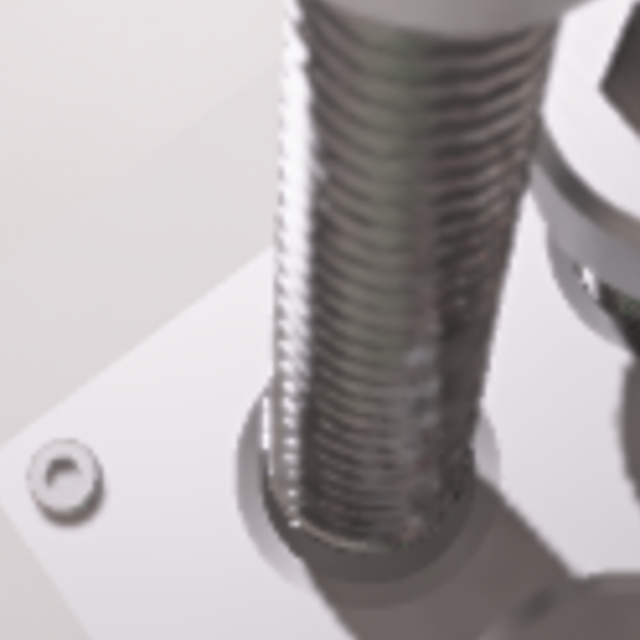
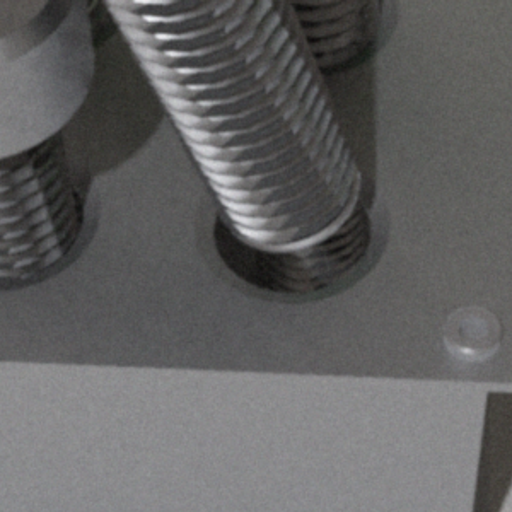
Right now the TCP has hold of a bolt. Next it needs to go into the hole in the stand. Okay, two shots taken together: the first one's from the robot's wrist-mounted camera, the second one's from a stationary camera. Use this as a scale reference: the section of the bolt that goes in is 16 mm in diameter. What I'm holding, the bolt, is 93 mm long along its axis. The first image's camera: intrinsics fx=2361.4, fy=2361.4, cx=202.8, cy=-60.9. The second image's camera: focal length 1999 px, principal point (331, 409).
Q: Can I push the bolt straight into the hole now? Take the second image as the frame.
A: Not yet. Swing the bolt's tail end 14 deg right and 4 deg away from the camera, pivoting on its tip. Then slide it straight in.
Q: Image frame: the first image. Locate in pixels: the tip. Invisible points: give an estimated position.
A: (364, 460)
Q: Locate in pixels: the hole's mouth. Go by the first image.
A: (366, 470)
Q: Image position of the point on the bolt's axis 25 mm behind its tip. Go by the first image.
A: (384, 314)
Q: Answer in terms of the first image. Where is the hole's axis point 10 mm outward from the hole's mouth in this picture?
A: (356, 445)
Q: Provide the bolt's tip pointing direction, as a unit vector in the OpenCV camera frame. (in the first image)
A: [0.00, 0.59, 0.81]
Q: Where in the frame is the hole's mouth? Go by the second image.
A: (292, 223)
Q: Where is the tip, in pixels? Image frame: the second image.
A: (291, 193)
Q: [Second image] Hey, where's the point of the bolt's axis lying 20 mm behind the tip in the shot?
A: (239, 85)
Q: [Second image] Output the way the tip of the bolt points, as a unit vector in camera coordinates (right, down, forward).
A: [0.24, 0.44, 0.87]
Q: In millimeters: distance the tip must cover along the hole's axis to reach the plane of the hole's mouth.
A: 5 mm
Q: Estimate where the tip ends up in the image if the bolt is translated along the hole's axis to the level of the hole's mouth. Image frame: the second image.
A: (291, 221)
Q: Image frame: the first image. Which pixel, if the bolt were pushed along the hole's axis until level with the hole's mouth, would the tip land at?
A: (369, 473)
